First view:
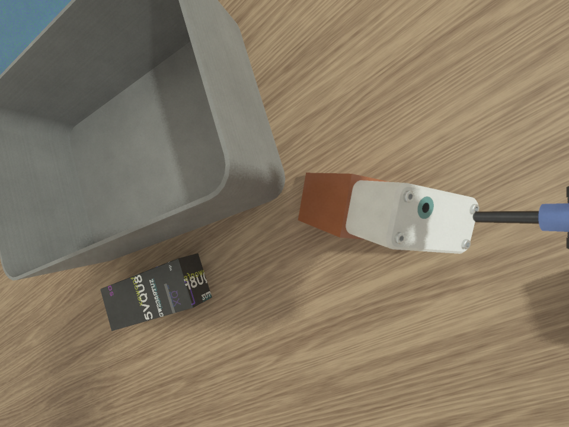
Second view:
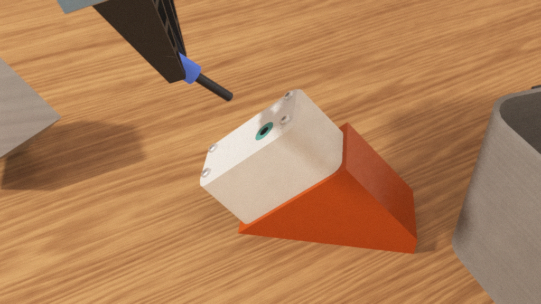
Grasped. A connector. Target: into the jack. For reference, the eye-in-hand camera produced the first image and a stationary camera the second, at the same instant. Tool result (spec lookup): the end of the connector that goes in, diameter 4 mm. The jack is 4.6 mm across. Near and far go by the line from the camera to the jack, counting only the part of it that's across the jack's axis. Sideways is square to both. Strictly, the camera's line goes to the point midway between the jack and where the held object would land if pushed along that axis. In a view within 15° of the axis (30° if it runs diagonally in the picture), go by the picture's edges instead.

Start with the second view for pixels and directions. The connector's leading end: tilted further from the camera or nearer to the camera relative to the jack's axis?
further
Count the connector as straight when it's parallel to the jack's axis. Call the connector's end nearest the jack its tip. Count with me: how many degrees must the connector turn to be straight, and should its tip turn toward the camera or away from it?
5 degrees, toward the camera.
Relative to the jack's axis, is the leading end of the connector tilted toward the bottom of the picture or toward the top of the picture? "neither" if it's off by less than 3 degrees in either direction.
up
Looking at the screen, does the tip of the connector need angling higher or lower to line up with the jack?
Lower
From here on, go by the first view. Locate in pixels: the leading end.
(474, 216)
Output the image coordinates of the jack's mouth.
(425, 207)
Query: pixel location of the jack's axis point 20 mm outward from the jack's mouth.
(474, 215)
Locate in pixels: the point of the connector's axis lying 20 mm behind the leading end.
(552, 217)
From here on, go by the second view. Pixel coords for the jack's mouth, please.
(264, 131)
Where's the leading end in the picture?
(230, 98)
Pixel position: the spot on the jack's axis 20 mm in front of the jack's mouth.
(230, 99)
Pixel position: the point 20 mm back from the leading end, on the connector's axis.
(190, 72)
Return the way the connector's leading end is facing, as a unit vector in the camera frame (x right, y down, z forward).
[0.75, 0.46, 0.47]
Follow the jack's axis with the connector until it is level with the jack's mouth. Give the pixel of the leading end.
(264, 130)
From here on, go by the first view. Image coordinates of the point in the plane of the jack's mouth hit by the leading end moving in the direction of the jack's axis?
(425, 209)
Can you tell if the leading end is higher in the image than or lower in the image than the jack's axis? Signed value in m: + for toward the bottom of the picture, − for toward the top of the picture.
0.0006
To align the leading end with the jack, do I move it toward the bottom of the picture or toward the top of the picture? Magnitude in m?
up, 0.0006 m
